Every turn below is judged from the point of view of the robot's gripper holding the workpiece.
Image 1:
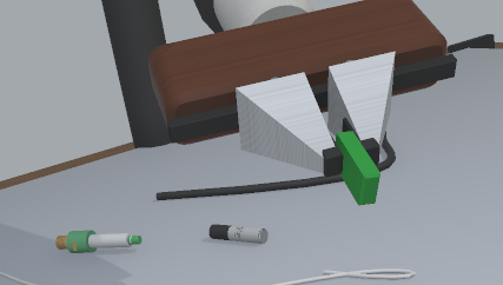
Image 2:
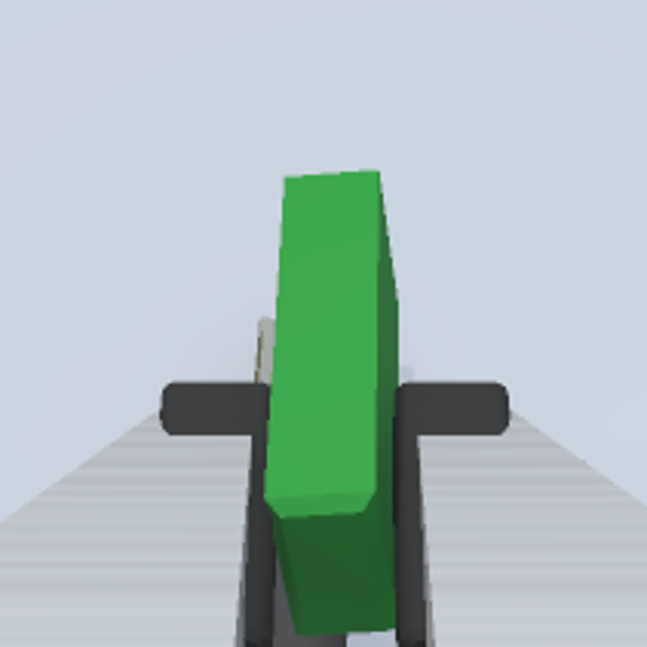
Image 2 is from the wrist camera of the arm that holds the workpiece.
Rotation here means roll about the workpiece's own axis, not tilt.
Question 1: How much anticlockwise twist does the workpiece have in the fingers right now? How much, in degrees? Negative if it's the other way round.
+7.2
